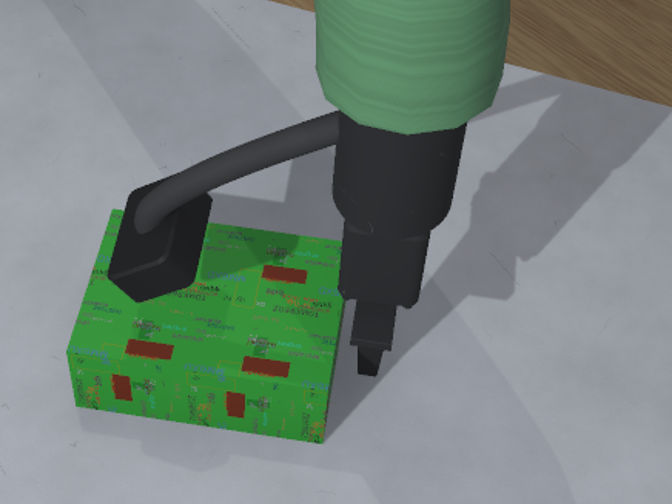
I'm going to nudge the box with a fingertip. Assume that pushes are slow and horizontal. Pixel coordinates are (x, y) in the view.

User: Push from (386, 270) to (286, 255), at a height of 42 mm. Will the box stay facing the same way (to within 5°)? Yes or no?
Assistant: No

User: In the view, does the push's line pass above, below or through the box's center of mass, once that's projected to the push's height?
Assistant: Above it

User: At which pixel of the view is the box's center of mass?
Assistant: (215, 323)

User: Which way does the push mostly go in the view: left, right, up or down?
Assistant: left
